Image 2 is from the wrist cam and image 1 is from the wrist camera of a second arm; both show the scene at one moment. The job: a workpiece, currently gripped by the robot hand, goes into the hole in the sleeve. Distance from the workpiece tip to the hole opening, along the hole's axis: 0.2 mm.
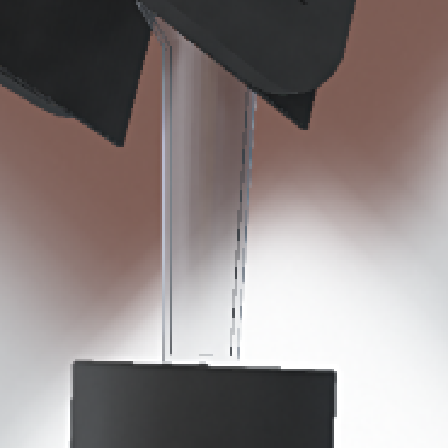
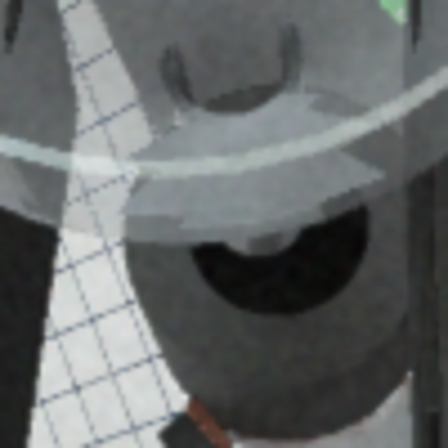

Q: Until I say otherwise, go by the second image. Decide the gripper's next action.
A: It's lined up and straight, so slide it straight in.
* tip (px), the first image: (200, 363)
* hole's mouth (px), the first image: (205, 364)
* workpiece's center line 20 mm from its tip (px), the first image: (206, 179)
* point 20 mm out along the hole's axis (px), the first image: (211, 178)
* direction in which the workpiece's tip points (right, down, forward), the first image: [-0.03, 1.00, 0.03]
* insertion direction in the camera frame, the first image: [-0.03, 1.00, 0.03]
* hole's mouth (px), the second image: (278, 226)
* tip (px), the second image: (259, 211)
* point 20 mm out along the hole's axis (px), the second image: (266, 147)
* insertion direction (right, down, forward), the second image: [0.02, 0.46, 0.89]
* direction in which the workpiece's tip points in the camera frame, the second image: [0.02, 0.46, 0.89]
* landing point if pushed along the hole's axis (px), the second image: (259, 212)
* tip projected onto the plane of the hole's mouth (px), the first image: (200, 364)
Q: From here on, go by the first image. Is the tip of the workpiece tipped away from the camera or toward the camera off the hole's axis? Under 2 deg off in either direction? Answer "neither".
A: neither
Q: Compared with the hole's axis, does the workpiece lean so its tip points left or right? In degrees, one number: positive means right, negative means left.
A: 0
